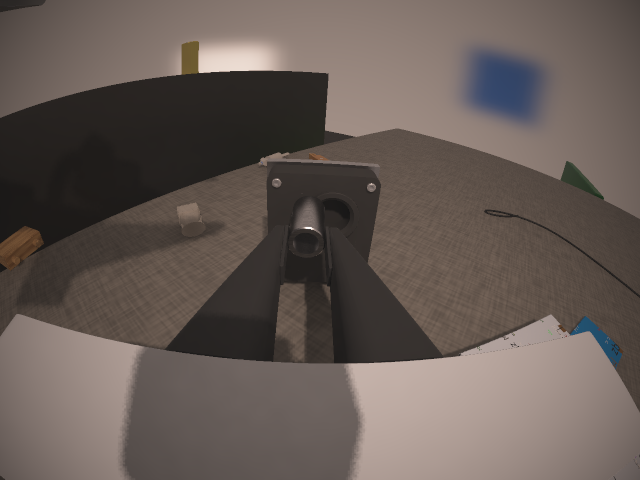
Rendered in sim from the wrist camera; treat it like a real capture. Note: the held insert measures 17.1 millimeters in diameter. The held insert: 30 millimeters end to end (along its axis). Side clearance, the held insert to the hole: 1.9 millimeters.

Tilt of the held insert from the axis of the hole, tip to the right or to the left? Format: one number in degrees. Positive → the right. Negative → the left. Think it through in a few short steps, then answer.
Tip at (309, 210)
30 mm back along its center line: (306, 243)
If it were straight, that would be at (308, 240)
The difference has a component of 2.8 px to the left
At about 2.26 px/mm, that's 2.8 / 2.26 = 1.2 mm
Its rear end leans asin(1.2 / 30) = 2° that way, so its tip points to the right
Final answer: +2

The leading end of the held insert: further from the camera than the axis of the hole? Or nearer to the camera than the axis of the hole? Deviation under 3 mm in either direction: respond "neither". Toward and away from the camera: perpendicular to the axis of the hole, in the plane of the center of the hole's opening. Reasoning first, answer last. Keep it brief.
Tip at (309, 210), hole at (332, 218)
Gap along the axis ≈ 4.7 mm
Pushed straight in, it lands at (309, 206)
Its miss has a component of 13.3 px nearer to the camera
Scale that way ≈ 1.62 px/mm
Offset = 13.3 / 1.62 = 8.2 mm
Final answer: Nearer

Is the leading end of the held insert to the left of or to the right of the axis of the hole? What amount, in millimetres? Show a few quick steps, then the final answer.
Tip at (309, 210), hole at (332, 218)
Gap along the axis ≈ 4.7 mm
Pushed straight in, it lands at (309, 206)
Its miss has a component of 22.2 px to the left
Scale that way ≈ 1.82 px/mm
Offset = 22.2 / 1.82 = 12.2 mm
Final answer: 12.2 mm left

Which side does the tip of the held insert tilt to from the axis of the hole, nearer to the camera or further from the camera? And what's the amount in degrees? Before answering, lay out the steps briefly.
Tip at (309, 210)
30 mm back along its center line: (306, 243)
If it were straight, that would be at (308, 240)
The difference has a component of 3.0 px further from the camera
At about 1.91 px/mm, that's 3.0 / 1.91 = 1.6 mm
Its rear end leans asin(1.6 / 30) = 3° that way, so its tip points nearer to the camera
Final answer: 3° nearer

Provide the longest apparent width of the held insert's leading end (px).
32

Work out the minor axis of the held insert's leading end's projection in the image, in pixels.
28

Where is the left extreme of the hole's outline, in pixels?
(313, 219)

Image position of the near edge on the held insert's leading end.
(307, 195)

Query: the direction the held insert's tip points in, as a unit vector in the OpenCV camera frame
[0.01, -0.58, 0.82]

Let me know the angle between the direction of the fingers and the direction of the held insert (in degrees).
4

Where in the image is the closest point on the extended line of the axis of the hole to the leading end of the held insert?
(332, 222)
